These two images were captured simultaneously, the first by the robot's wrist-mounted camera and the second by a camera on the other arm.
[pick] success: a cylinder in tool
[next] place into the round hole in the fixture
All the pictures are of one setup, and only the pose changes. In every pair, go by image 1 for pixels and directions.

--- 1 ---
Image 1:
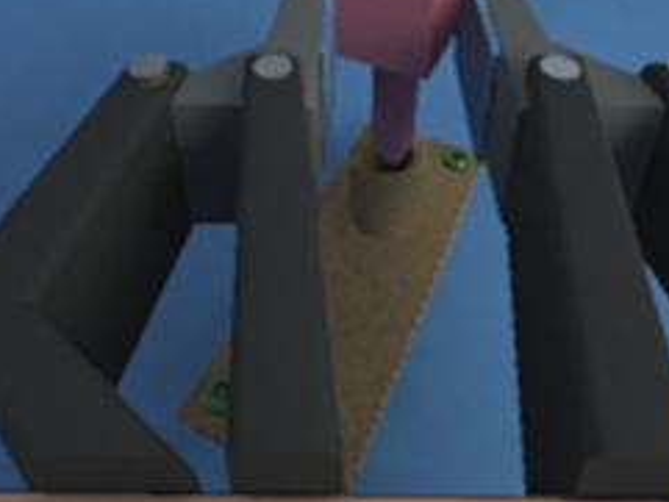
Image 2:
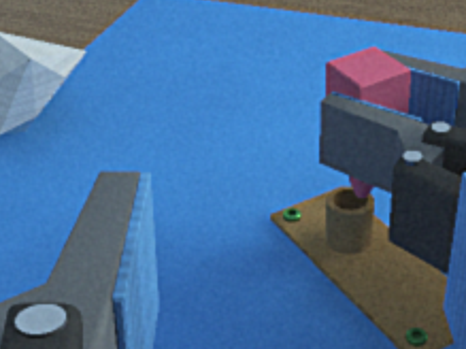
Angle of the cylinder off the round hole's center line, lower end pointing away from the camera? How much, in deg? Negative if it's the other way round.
0.0
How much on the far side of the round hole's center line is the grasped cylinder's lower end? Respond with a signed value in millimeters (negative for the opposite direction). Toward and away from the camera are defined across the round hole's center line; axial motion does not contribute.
-3.9

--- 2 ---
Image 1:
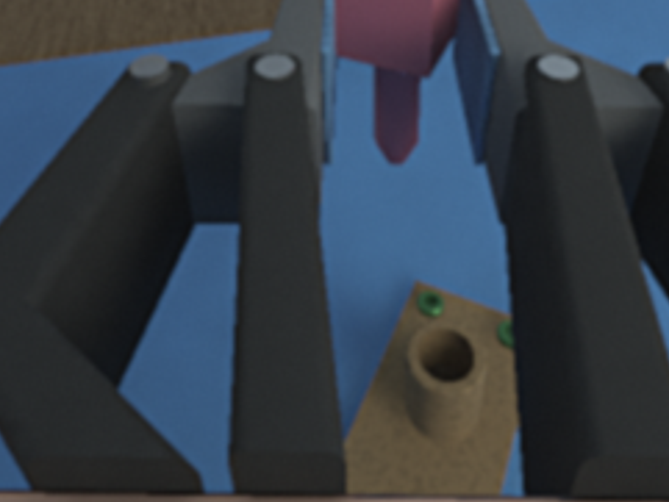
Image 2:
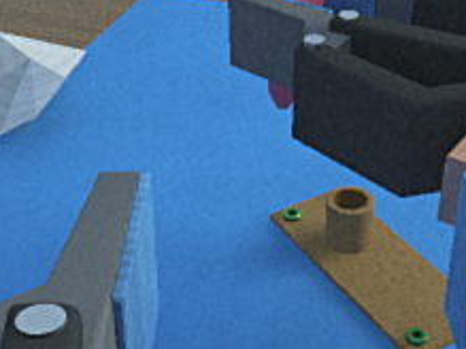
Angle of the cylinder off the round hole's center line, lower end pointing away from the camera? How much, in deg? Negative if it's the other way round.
0.0
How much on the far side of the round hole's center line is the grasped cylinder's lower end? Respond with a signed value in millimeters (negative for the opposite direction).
+17.3

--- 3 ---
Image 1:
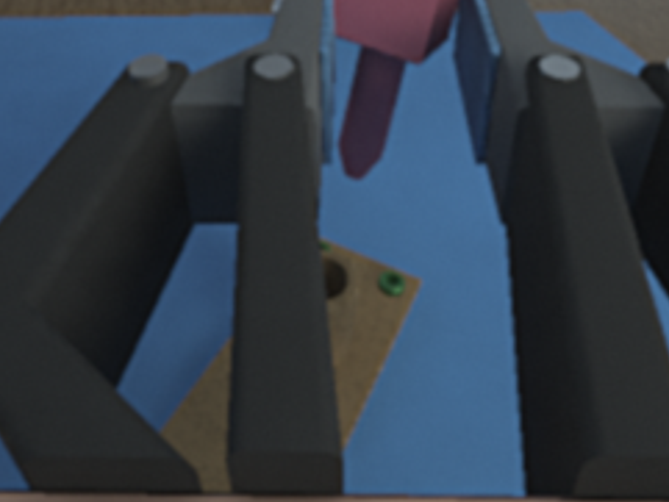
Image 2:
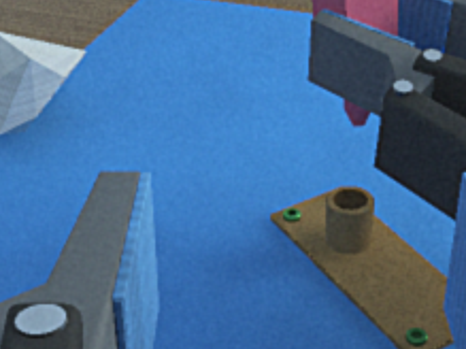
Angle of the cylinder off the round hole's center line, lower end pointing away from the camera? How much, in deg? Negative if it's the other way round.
-8.8
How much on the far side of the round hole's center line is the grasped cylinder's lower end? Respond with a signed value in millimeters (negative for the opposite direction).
+0.4

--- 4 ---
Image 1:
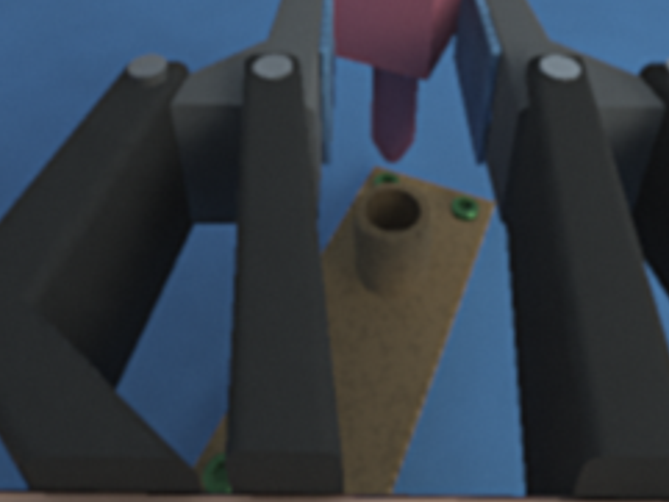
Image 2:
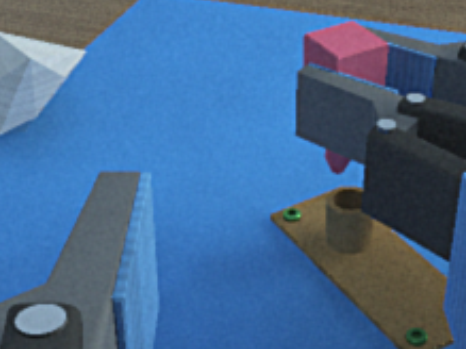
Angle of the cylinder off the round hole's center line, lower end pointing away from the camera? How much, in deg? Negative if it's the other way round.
+1.3
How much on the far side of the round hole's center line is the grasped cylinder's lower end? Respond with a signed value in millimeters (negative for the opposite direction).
+4.8

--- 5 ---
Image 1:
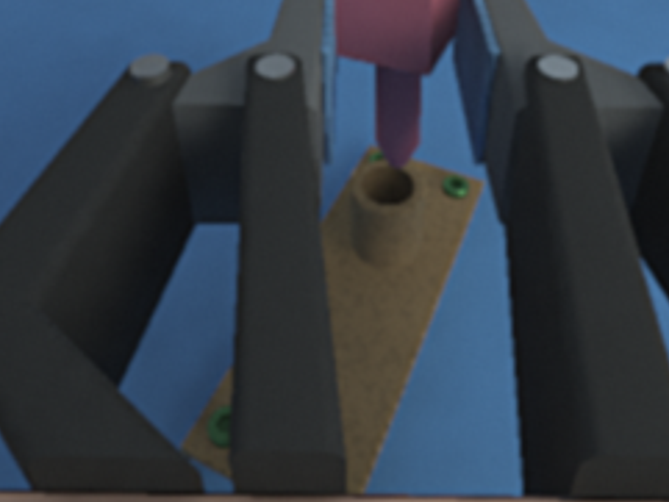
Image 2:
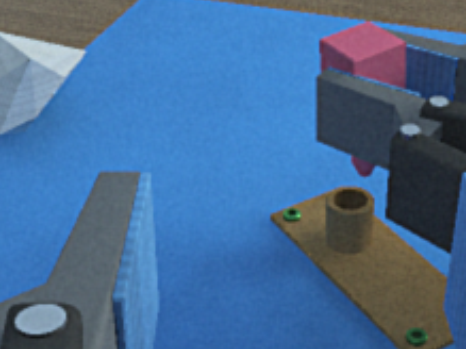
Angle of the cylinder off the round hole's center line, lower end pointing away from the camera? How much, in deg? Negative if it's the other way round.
-2.6
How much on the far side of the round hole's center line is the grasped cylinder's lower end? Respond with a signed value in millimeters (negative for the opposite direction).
-4.0
